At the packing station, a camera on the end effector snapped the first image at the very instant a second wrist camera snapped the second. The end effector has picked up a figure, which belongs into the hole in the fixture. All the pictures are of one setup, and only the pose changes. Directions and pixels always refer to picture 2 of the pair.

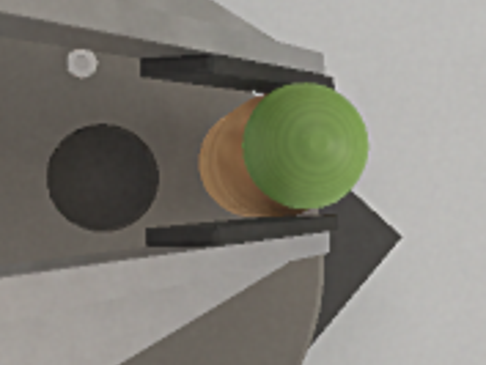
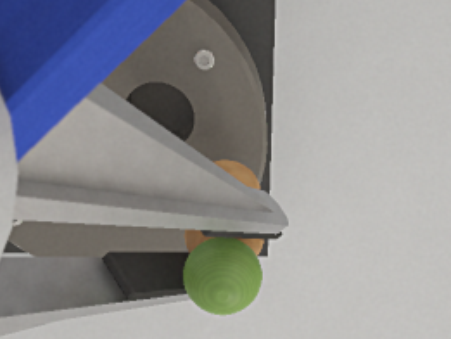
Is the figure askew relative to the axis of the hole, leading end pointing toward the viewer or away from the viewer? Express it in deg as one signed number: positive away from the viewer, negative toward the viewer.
1.8
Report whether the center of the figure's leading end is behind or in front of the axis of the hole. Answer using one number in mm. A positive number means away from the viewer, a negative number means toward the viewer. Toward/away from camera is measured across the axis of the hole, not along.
11.7
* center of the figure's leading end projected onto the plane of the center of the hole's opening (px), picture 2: (226, 176)

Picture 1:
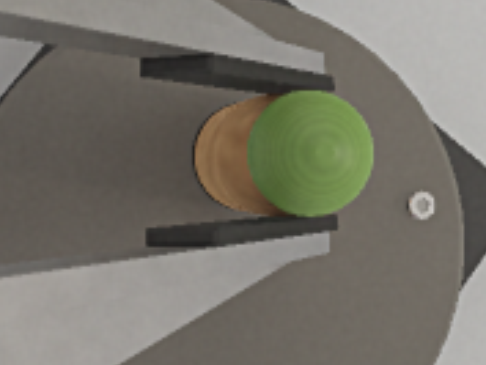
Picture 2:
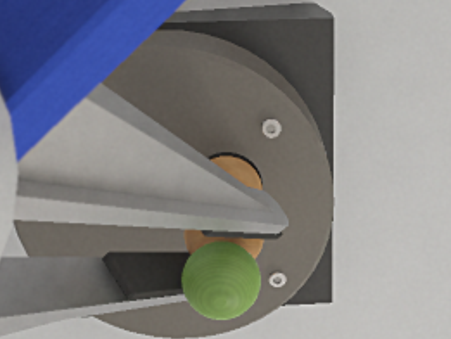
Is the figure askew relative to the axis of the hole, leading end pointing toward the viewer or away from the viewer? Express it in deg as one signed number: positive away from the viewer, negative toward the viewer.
-0.6
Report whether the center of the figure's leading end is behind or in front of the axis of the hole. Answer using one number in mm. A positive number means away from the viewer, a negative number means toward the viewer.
0.1
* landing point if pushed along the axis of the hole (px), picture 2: (227, 185)

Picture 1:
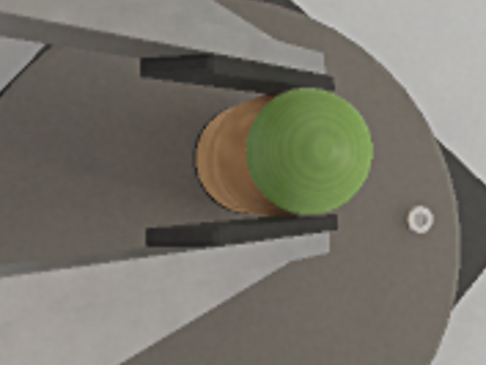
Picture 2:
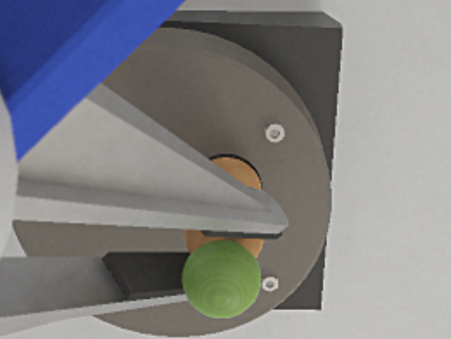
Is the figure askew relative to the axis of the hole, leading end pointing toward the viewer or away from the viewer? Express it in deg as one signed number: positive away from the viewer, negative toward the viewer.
0.2
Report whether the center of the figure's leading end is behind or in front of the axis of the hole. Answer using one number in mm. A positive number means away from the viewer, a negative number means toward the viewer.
0.0
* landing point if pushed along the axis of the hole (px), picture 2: (226, 186)
